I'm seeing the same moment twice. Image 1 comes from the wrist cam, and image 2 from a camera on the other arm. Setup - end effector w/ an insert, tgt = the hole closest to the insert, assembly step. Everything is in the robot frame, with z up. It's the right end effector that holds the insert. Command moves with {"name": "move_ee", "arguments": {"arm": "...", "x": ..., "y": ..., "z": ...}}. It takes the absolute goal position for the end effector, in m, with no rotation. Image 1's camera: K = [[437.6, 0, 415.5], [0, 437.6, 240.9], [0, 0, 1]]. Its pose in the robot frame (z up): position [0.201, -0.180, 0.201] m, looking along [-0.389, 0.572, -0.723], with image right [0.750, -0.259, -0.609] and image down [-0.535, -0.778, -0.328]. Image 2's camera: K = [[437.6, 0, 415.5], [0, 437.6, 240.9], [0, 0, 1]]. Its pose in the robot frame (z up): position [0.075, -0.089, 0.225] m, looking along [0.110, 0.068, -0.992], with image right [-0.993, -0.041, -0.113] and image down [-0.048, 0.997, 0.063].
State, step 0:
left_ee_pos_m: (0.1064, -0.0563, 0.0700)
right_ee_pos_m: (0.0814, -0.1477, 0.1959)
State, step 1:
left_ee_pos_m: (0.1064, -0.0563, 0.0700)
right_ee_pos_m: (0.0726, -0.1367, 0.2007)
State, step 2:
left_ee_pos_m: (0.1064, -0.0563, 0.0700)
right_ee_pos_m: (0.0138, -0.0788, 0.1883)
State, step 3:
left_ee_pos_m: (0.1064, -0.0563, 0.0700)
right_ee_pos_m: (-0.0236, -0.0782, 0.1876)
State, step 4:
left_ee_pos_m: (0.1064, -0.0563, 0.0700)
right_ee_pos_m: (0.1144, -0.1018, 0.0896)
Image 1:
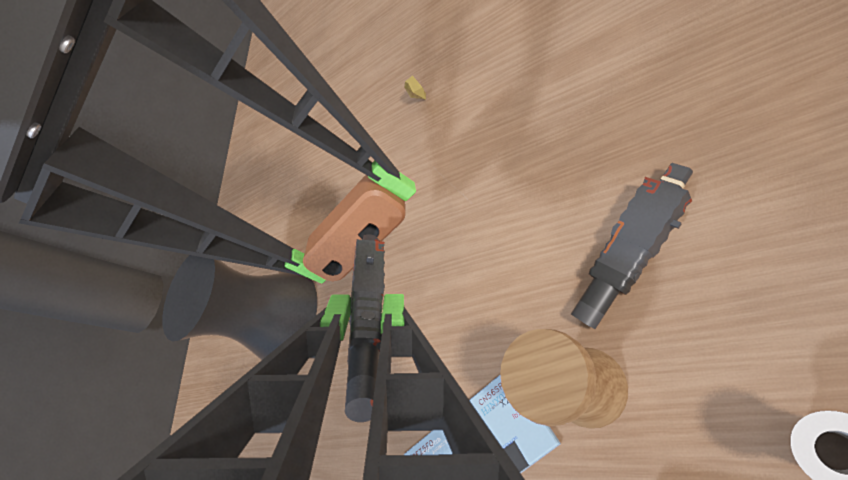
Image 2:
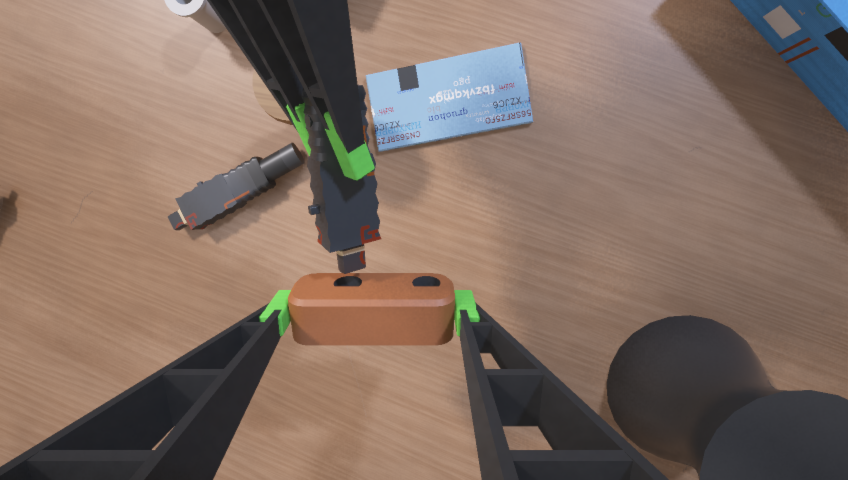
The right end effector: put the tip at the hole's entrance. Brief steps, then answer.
Now at (0.1144, -0.1018, 0.0896)
Move by (0.0013, 0.0050, 0.0004)
x: 0.1144 + 0.0013 = 0.1157
y: -0.1018 + 0.0050 = -0.0968
z: 0.0896 + 0.0004 = 0.0900
Final answer: {"name": "move_ee", "arguments": {"arm": "right", "x": 0.1157, "y": -0.0968, "z": 0.0900}}
